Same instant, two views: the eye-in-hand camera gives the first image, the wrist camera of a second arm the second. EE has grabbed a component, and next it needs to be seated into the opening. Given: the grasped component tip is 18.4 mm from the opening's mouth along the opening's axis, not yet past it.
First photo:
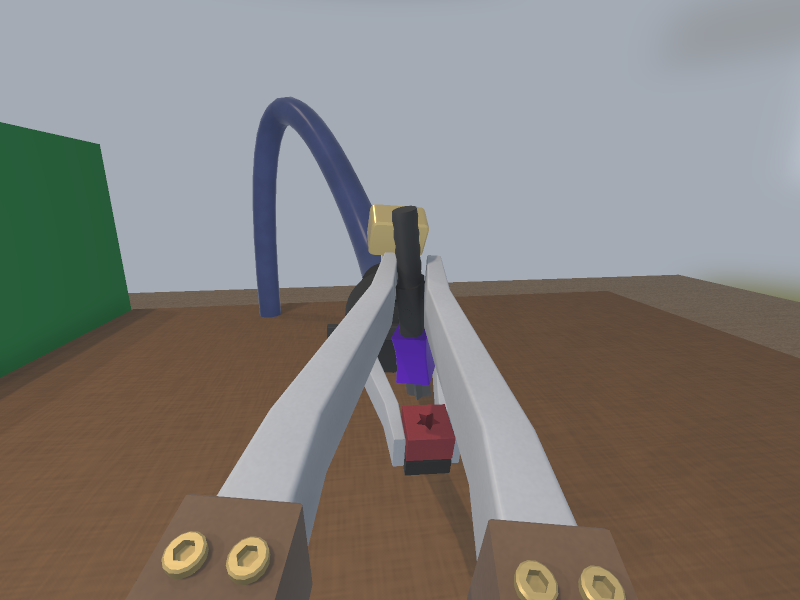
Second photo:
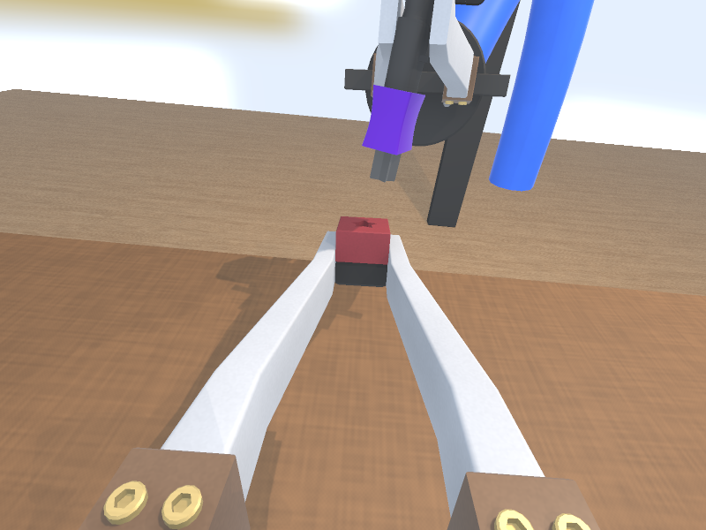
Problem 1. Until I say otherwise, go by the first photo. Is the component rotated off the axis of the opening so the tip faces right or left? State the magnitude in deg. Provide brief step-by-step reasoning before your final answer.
Tip at (419, 393)
50 mm back along its center line: (410, 284)
If it were straight, that would be at (431, 288)
The difference has a component of 21.4 px left
At about 2.64 px/mm, that's 21.4 / 2.64 = 8.1 mm
Its tail end leans asin(8.1 / 50) = 9° that way, so its tip points right
Final answer: 9 degrees right
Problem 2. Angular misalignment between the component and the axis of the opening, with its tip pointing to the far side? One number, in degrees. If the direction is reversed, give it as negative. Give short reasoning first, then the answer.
If it were straight, the component would be seen about 50° from end-on
It's seen about 54° from end-on
Its tail end leans 54 - 50 = 4° to the far side, so its tip points to the near side
Final answer: -4
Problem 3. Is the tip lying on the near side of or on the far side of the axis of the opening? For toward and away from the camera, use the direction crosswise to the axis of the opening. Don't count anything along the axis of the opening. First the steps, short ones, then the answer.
The first photo: tip at (419, 393), opening at (427, 420)
The second photo: tip at (381, 178), opening at (363, 224)
Let g be the gap along the axis, d the offset away from the first photo's camera, and s the offset to the right in the first photo
s ≈ -5.0 mm
In the first photo it looks 10.7 mm out along the axis: 0.72 g + 0.69 d + 0.01 s = 10.7
In the second photo it looks 18.3 mm out along the axis: 0.96 g - 0.27 d + 0.07 s = 18.3
Solving: g = 18.4 mm, d = -3.6 mm
Final answer: Near side
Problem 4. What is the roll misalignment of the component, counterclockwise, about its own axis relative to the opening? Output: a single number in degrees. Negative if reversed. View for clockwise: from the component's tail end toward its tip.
-21
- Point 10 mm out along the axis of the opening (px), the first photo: (429, 403)
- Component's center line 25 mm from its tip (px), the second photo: (396, 111)
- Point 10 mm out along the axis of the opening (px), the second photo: (365, 200)
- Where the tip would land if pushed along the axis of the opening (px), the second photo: (377, 223)
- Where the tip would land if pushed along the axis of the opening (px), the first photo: (416, 424)
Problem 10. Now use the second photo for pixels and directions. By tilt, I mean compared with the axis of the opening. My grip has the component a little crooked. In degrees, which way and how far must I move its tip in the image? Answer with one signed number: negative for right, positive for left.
-8°
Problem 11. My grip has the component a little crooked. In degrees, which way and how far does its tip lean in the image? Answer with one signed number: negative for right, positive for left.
8°
